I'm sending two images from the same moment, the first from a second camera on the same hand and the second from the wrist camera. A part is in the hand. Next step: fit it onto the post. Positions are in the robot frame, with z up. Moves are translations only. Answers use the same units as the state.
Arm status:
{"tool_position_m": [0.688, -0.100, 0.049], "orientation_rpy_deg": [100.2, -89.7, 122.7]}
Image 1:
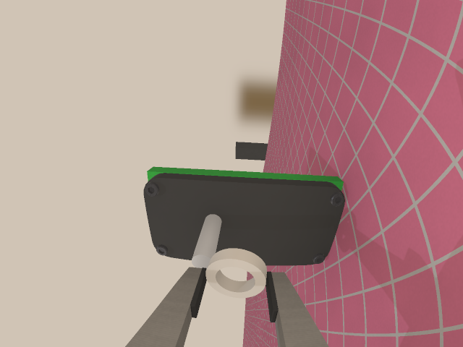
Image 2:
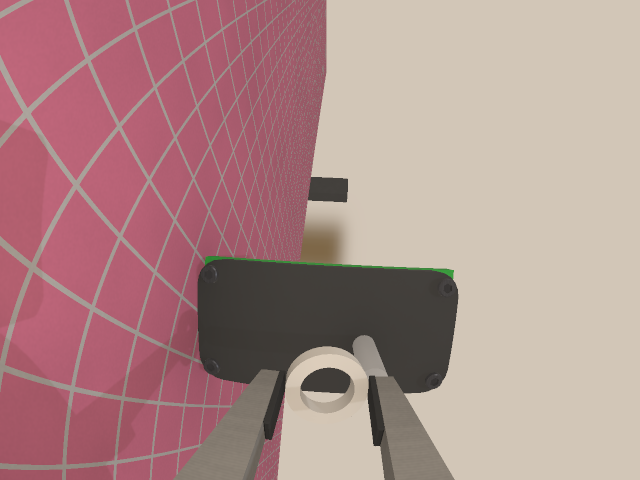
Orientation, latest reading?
[100.2, -89.7, 122.7]
